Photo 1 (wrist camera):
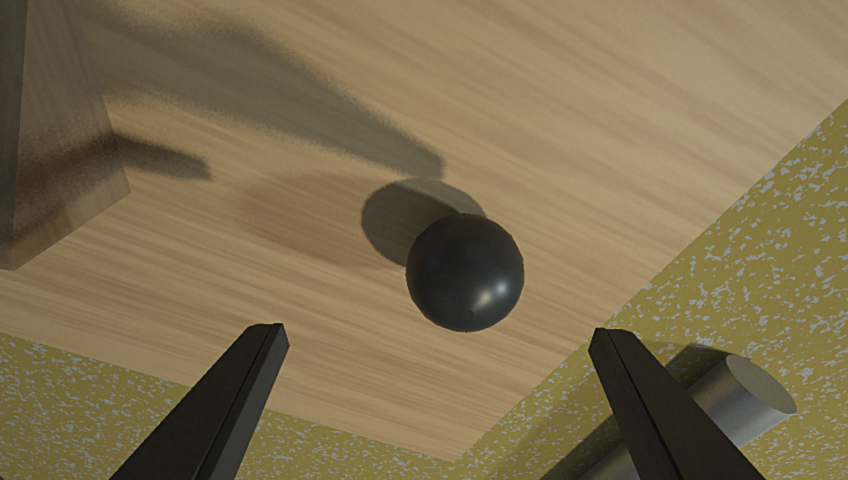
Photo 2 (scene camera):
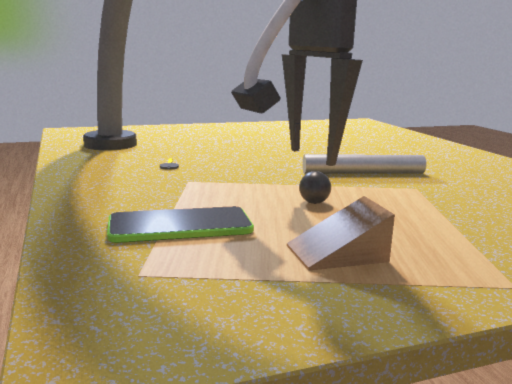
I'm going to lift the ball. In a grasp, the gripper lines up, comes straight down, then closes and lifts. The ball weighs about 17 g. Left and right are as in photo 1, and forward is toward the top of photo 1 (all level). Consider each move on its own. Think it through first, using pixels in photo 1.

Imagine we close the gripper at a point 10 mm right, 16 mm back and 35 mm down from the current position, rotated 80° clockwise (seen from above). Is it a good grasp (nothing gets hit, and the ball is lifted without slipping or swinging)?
Open fingertips: [452, 195] and [478, 357]
Their height above the table: 23 mm
Way in: clear.
The fingers overlap it by 15 mm from their tips.
Width at the pads: 36 mm
Once gripped, the pads press on it about 10° from head-on.
Weight: about 17 g
Center of mass: [464, 272], 0 mm horizontally from the middle of where it's gripped
The pads can hold that.
Answer: Yes

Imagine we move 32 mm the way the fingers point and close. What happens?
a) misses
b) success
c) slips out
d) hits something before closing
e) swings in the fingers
Open fingertips: [323, 252] and [554, 254]
Their height above the table: 26 mm
Way in: clear.
The fingers overlap it by 10 mm from their tips.
They meet a corner or a slope.
That's too steep for friction to hold.
Answer: c
